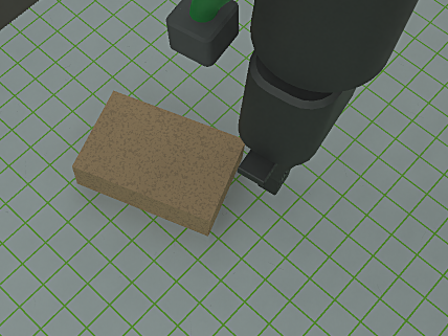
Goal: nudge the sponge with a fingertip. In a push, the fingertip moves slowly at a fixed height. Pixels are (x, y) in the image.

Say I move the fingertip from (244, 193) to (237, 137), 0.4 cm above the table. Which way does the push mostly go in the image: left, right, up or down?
up

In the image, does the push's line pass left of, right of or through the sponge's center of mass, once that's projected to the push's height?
Right of it

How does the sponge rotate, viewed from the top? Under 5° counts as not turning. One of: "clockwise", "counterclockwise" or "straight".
counterclockwise
